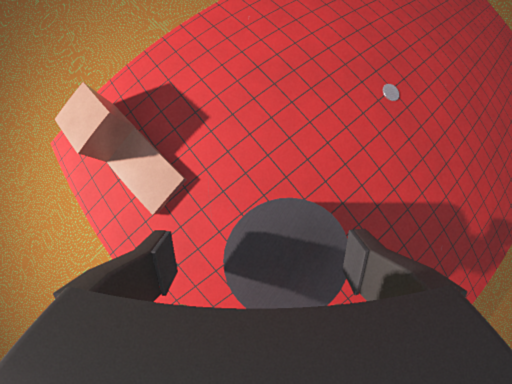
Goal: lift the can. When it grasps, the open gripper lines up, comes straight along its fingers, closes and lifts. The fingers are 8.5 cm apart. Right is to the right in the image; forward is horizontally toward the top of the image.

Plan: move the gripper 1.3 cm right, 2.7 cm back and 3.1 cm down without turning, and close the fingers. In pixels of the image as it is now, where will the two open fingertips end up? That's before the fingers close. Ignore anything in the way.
[212, 285] and [346, 282]

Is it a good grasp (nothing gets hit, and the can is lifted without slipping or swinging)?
Yes.

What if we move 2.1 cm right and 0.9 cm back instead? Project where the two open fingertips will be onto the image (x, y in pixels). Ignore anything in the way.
[215, 270] and [380, 264]

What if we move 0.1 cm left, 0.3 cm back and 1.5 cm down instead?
[182, 252] and [334, 251]

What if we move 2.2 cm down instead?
[187, 245] and [332, 244]

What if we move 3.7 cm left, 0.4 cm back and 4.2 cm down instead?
[145, 243] and [267, 246]

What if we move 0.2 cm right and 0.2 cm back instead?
[179, 255] and [349, 254]

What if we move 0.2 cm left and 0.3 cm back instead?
[171, 257] and [341, 257]

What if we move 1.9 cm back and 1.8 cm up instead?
[164, 299] and [355, 298]

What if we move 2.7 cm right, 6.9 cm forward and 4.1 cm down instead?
[236, 136] and [359, 138]
